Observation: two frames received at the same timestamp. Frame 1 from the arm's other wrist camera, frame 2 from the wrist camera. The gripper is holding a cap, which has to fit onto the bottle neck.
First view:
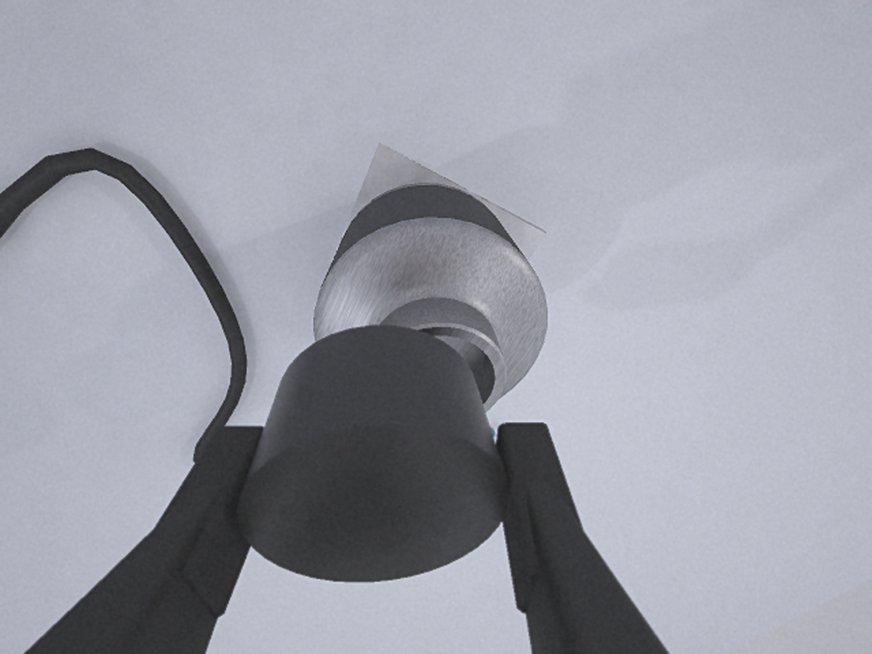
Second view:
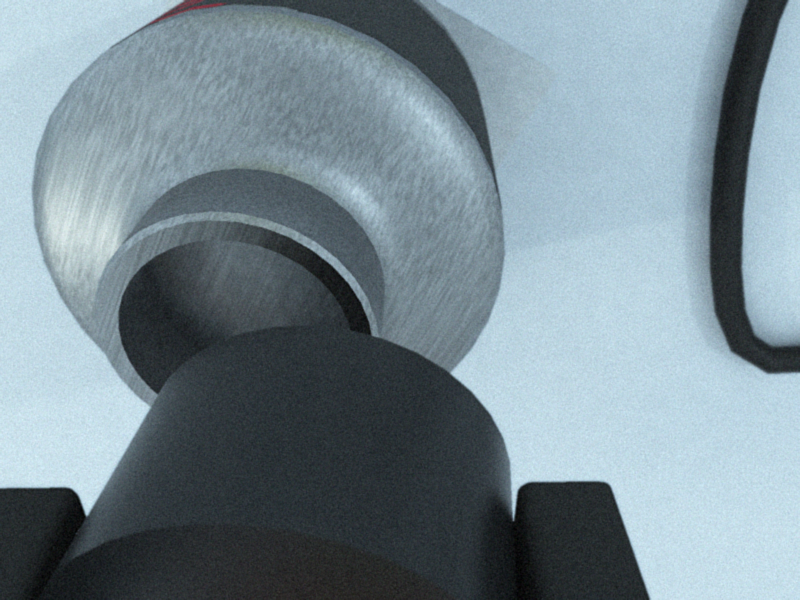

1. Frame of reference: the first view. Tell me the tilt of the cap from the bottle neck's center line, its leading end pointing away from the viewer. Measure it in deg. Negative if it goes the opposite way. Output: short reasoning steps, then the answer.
Leading end at [381, 406]
20 mm back along its center line: [380, 509]
If it were straight, that would be at [372, 510]
The difference has a component of 0.0 px away from the viewer
At about 4.18 px/mm, that's 0.0 / 4.18 = 0.0 mm
Its rear end leans asin(0.0 / 20) = 0° that way
So: 0
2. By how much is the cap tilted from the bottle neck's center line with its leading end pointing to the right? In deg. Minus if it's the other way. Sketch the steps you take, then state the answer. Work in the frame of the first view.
Leading end at [381, 406]
20 mm back along its center line: [380, 509]
If it were straight, that would be at [372, 510]
The difference has a component of 7.8 px to the right
At about 7.25 px/mm, that's 7.8 / 7.25 = 1.1 mm
Its rear end leans asin(1.1 / 20) = 3° that way, so its leading end points to the left
So: -3
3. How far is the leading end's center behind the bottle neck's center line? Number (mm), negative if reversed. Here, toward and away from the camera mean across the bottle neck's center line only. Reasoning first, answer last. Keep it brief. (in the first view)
The first view: leading end at [381, 406], bottle neck at [437, 383]
The second view: leading end at [327, 472], bottle neck at [236, 343]
Let g be the gap along the axis, d the offset away from the first view's camera, and s the offset to the right in the first view
s ≈ -11.6 mm
In the first view it looks 3.1 mm out along the axis: 0.66 g + 0.75 d + 0.08 s = 3.1
In the second view it looks 8.8 mm out along the axis: 0.64 g - 0.71 d + 0.3 s = 8.8
Solving: g = 12.7 mm, d = -5.8 mm
So: -5.8
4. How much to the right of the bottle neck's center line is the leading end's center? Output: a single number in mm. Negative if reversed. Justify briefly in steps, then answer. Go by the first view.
Leading end at [381, 406], bottle neck at [437, 383]
Gap along the axis ≈ 12.7 mm
Pushed straight on, it lands at [384, 364]
Its miss has a component of 52.9 px to the left
Scale that way ≈ 4.57 px/mm
Offset = 52.9 / 4.57 = 11.6 mm
So: -11.6
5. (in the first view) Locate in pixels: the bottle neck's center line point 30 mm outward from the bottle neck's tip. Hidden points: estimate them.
[451, 511]
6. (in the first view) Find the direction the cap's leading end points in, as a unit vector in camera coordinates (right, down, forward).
[-0.12, -0.53, 0.84]
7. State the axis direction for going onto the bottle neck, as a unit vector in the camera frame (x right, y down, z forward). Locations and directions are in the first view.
[-0.07, -0.54, 0.84]
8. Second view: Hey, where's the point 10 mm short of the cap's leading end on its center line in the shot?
[307, 557]
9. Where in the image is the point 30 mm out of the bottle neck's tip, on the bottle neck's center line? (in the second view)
[141, 584]
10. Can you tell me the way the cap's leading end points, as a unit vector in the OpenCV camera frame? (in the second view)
[0.10, -0.54, 0.83]
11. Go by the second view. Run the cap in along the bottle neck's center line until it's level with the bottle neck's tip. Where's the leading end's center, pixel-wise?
[341, 388]
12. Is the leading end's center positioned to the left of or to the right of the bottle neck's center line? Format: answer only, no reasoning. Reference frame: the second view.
right
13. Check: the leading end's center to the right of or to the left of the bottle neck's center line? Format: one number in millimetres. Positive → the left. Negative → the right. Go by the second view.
-12.7
